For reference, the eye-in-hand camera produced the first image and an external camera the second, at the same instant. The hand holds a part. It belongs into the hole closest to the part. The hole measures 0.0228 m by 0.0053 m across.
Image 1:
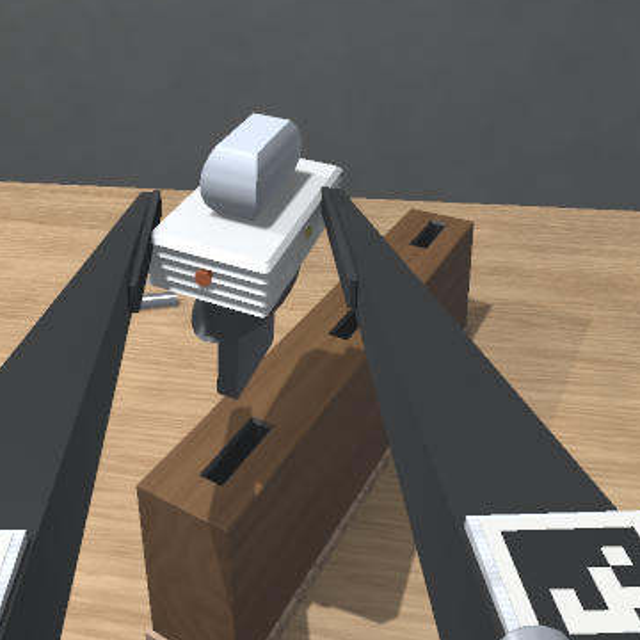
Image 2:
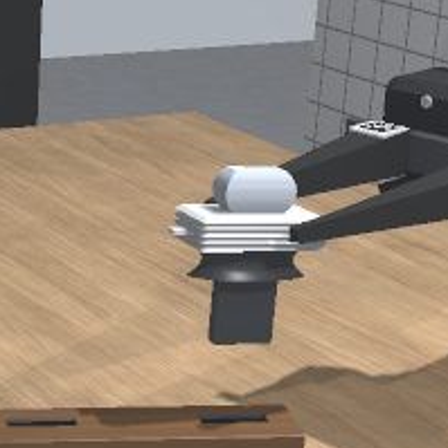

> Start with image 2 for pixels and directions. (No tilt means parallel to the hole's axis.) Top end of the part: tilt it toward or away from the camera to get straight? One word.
toward

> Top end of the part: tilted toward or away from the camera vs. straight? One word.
away

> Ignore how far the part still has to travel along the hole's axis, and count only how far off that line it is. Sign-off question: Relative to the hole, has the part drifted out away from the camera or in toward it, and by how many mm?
Out away from the camera, 4.6 mm

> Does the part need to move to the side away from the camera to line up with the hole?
No

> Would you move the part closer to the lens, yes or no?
Yes
